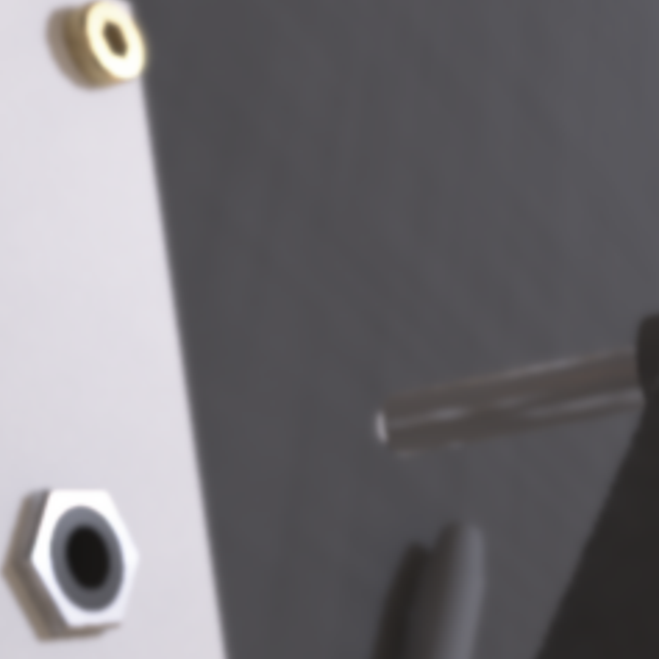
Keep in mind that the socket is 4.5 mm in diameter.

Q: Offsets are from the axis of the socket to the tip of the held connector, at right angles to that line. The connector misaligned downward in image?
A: No

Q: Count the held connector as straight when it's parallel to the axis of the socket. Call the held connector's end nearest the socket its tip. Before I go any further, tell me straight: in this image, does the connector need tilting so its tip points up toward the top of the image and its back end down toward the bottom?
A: No
